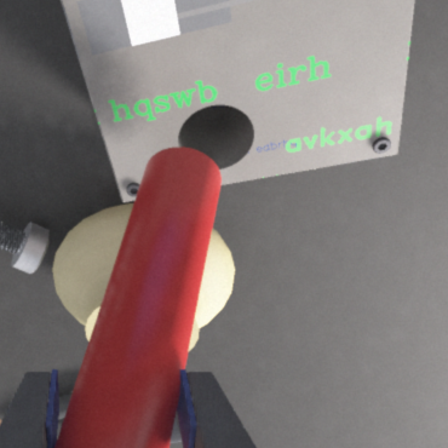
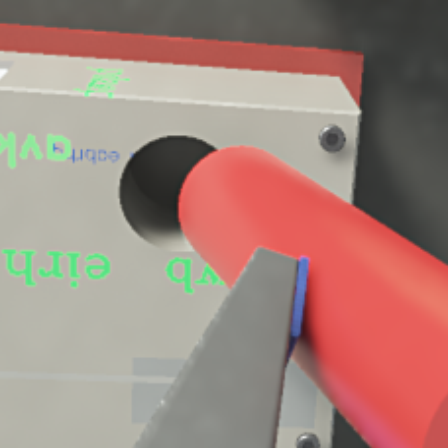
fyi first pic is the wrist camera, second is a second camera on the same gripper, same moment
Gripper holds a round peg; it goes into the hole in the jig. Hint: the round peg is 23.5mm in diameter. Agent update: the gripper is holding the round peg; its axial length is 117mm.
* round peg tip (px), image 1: (182, 177)
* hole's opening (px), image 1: (215, 138)
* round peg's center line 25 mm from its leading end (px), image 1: (167, 237)
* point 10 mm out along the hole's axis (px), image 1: (218, 156)
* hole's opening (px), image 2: (179, 194)
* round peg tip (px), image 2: (240, 207)
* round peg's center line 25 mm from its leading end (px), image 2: (277, 239)
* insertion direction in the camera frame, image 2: [-0.14, -0.39, 0.91]
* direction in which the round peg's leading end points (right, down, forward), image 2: [-0.36, -0.34, 0.87]
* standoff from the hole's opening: 15 mm
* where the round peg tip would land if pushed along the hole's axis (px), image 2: (238, 188)
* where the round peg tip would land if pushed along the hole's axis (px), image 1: (180, 150)

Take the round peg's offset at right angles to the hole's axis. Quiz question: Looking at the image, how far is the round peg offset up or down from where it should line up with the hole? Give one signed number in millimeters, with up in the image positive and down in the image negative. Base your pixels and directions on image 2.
+1 mm

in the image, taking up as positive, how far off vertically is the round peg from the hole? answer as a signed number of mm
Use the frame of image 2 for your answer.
+1 mm

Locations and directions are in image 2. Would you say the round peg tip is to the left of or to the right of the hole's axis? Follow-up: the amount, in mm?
12 mm right

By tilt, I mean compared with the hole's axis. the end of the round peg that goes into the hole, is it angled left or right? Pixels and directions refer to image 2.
left

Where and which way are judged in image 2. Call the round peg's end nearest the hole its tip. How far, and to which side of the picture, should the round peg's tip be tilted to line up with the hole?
13.1° to the right

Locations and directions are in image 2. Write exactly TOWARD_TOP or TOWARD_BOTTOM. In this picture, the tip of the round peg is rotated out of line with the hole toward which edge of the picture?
TOWARD_BOTTOM

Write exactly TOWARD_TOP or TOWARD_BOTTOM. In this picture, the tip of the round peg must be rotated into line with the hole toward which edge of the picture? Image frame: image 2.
TOWARD_TOP
